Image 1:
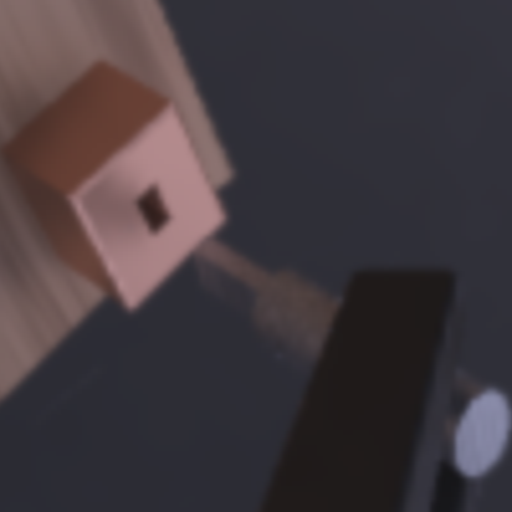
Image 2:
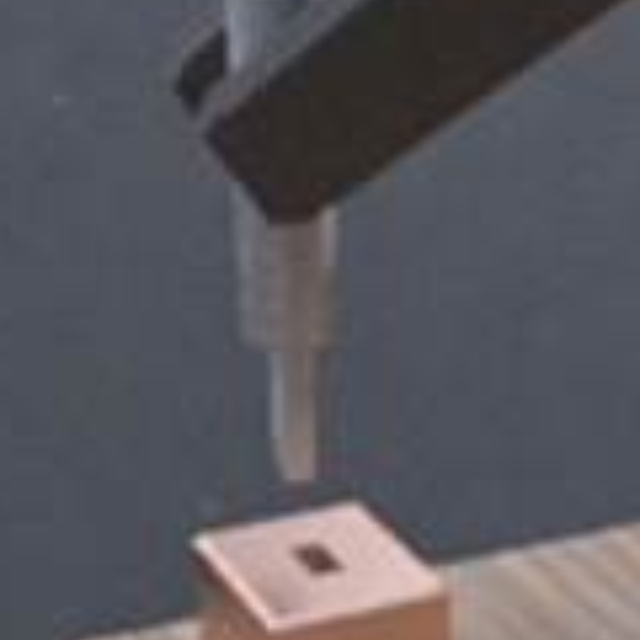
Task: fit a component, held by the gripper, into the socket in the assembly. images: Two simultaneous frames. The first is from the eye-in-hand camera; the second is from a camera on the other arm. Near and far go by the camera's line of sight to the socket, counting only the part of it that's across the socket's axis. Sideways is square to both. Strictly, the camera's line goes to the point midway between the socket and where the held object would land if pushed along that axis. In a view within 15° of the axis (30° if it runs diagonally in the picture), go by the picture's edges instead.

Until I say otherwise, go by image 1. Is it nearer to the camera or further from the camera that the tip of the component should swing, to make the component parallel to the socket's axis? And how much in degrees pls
0 degrees

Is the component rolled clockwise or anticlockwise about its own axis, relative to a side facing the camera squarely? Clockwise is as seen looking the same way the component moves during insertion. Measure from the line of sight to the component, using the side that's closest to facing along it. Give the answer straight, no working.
Clockwise

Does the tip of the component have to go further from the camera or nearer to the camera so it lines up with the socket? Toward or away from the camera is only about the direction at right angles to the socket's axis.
Nearer

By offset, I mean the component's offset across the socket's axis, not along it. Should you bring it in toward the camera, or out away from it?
In toward the camera

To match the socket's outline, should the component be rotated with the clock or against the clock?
against
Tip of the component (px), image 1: [205, 261]
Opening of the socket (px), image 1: [154, 209]
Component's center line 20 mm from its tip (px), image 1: [376, 369]
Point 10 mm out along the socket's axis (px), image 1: [233, 260]
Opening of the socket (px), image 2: [317, 559]
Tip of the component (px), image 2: [294, 469]
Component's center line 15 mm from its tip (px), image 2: [286, 240]
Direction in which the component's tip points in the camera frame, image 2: [0.09, 0.87, 0.49]
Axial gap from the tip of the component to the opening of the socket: 4.9 mm
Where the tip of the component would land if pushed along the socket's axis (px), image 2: [296, 538]
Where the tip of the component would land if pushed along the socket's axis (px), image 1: [167, 237]

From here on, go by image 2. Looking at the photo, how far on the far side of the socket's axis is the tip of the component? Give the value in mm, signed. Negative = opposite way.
3.2

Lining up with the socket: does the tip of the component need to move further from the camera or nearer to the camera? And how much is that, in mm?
3.2 mm nearer
